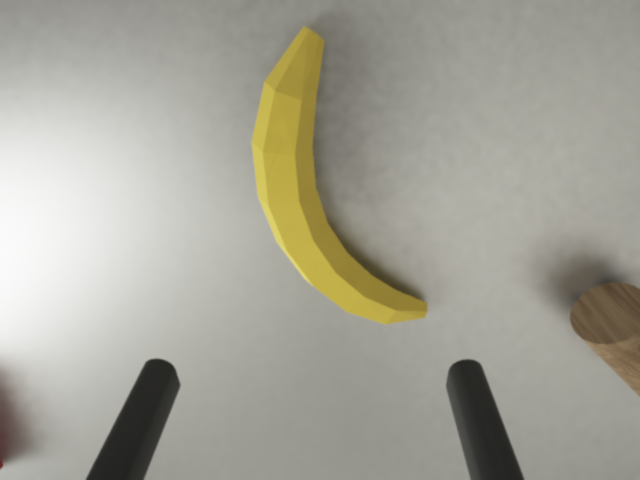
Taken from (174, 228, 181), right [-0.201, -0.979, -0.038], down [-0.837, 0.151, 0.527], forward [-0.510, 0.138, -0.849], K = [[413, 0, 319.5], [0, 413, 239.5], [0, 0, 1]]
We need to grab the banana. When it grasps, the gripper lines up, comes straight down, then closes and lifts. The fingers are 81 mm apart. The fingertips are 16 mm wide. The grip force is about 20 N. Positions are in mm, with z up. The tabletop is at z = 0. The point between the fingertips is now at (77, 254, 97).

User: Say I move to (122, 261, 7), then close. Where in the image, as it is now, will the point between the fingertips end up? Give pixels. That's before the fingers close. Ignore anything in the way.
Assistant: (284, 140)

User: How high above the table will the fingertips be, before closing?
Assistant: 7 mm

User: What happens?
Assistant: It's held firmly, and lifts cleanly.

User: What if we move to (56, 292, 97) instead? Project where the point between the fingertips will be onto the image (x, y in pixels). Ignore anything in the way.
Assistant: (213, 430)

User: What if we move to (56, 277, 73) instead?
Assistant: (267, 367)

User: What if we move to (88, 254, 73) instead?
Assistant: (307, 296)

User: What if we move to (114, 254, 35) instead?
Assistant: (299, 181)

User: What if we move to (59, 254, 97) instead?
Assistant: (322, 415)

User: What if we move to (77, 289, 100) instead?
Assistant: (198, 395)

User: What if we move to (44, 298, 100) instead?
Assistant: (207, 459)
